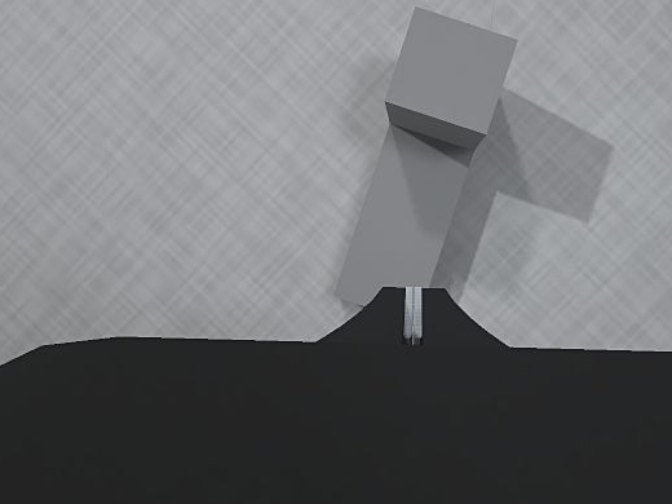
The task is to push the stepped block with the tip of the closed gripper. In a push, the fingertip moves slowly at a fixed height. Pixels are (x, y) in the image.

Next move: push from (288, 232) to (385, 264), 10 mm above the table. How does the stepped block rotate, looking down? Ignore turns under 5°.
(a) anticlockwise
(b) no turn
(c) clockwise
a
